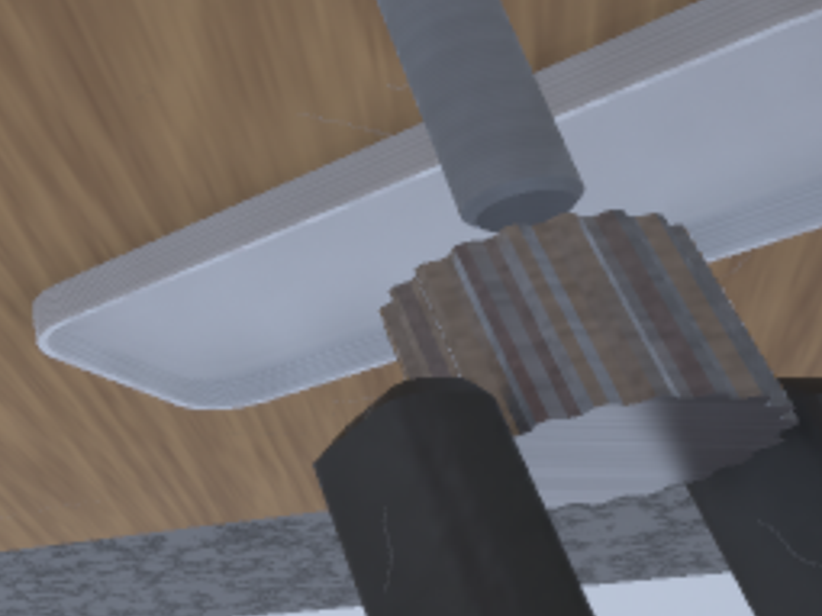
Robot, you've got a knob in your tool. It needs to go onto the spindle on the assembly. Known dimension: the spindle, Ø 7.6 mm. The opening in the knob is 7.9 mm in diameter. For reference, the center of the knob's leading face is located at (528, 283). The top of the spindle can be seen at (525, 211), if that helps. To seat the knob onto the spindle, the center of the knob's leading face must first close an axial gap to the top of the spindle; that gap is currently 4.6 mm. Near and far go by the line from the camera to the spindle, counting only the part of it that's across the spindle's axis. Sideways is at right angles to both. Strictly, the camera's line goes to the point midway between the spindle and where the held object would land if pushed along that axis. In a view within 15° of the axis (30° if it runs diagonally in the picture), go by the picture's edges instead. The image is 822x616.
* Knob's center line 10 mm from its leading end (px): (592, 412)
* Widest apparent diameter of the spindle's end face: 103 px
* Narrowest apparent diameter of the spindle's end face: 36 px
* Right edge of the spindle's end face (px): (575, 198)
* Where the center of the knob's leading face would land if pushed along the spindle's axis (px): (505, 227)
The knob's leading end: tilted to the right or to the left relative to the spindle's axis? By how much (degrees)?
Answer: 4 deg left
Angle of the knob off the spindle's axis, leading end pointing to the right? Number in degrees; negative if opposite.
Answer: -4
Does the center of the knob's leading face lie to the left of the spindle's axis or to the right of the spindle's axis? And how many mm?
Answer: 1.5 mm left
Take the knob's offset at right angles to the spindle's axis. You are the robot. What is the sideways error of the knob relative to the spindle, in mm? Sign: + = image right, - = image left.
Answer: -1.5 mm
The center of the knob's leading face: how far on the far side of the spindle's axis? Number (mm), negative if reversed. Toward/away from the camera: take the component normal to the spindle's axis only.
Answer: +1.8
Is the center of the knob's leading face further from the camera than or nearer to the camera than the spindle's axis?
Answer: Further
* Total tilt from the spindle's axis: 4 deg
